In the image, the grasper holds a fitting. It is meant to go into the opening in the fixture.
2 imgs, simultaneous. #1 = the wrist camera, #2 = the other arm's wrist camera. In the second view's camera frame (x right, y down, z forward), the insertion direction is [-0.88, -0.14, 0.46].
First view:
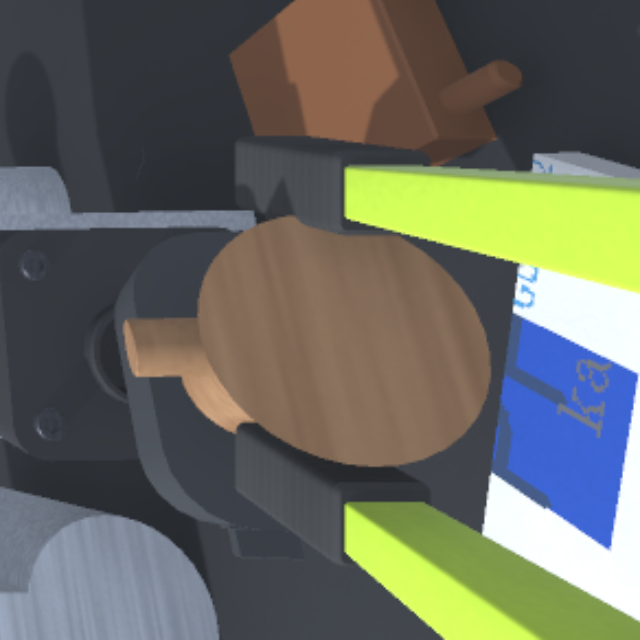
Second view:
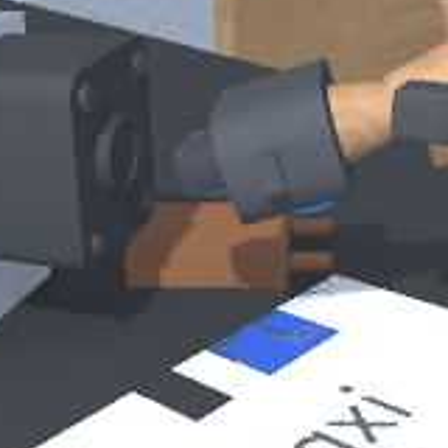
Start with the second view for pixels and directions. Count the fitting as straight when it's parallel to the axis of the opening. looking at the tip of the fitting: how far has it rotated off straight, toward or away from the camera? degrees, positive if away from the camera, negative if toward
-7°

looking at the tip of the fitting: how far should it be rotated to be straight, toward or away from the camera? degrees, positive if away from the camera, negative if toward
+7°

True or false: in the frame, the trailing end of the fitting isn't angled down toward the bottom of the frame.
True

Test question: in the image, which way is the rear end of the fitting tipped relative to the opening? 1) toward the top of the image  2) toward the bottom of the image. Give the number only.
1

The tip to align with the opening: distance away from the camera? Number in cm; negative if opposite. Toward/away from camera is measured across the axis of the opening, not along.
0.3

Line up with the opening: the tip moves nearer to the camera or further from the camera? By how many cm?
0.3 cm further
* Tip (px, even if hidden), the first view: (199, 394)
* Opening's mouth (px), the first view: (141, 354)
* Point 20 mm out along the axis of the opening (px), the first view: (216, 373)
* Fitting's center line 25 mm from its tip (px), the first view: (240, 376)
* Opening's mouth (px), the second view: (124, 155)
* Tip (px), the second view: (180, 171)
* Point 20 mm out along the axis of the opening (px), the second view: (221, 162)
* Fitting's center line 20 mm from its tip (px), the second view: (284, 140)
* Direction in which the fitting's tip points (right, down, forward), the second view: [-0.90, 0.23, 0.38]
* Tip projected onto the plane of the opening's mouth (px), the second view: (117, 166)
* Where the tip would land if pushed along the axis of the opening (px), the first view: (150, 380)
